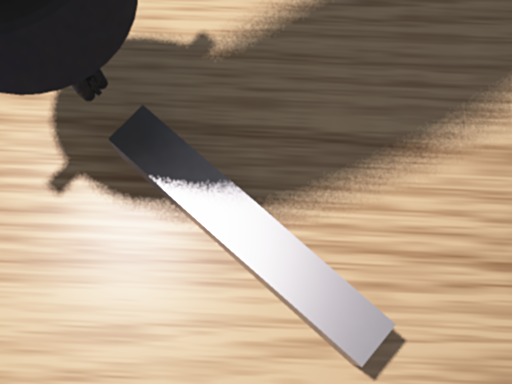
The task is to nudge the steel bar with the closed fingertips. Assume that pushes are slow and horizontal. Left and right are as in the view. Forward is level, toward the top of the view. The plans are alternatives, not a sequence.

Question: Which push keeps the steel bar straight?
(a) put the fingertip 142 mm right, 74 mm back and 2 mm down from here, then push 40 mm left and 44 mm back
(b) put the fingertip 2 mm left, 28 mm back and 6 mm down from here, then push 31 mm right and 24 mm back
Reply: (b)

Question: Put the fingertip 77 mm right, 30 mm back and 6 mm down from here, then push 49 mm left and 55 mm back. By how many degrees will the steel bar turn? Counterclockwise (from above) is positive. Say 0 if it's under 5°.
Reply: 38

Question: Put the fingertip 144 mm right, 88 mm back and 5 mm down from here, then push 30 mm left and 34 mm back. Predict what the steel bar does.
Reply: It slides, and turns clockwise by about 20° (seen from above).

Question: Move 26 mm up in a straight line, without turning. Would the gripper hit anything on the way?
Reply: No.

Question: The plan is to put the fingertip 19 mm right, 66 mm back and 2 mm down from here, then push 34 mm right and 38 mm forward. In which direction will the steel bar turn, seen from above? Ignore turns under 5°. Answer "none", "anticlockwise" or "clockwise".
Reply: clockwise

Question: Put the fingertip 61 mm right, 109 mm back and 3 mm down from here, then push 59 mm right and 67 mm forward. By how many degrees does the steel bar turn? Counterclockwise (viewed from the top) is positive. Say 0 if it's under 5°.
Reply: 39

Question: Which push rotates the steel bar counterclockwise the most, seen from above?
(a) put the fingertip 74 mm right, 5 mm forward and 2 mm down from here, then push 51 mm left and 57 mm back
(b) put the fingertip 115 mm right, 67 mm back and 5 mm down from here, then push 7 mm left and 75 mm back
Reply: (a)

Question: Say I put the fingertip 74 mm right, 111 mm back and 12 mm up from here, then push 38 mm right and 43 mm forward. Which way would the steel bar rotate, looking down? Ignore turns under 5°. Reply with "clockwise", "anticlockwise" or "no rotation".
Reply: anticlockwise

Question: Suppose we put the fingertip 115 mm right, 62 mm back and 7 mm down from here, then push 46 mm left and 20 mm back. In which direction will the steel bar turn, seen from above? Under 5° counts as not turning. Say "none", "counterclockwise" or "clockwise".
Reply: none

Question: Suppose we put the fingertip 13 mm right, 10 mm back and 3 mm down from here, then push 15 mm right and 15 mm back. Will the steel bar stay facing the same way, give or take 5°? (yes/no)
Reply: yes
